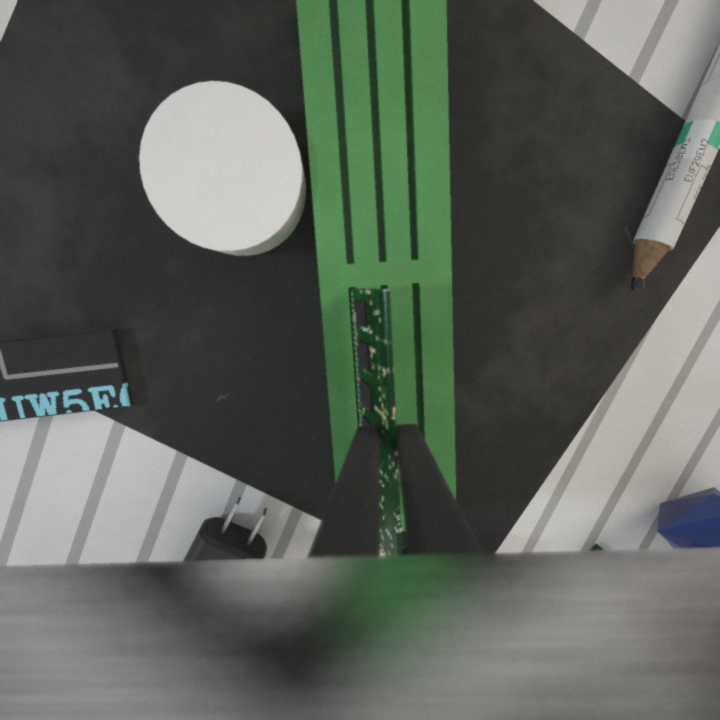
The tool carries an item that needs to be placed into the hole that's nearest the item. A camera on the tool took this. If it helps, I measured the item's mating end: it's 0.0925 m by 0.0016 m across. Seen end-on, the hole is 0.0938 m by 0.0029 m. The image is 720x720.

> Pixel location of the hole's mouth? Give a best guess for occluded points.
(360, 407)
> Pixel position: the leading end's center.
(360, 408)
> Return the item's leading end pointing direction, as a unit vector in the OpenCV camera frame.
[-0.23, -0.17, 0.96]
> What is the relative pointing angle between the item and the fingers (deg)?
16°
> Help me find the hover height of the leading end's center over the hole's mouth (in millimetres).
2 mm
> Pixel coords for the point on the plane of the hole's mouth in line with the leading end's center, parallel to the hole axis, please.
(360, 406)
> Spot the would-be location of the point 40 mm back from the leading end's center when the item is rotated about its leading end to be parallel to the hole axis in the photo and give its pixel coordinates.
(371, 449)
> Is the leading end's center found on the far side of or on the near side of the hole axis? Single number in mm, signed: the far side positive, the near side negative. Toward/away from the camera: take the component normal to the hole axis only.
0
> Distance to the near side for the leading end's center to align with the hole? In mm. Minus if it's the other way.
0
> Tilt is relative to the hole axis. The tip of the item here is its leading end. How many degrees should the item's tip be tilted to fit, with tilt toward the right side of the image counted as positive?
9°
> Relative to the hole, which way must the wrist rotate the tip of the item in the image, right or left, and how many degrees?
Right, 9 degrees
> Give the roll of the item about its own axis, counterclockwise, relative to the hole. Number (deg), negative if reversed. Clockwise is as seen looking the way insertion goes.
0
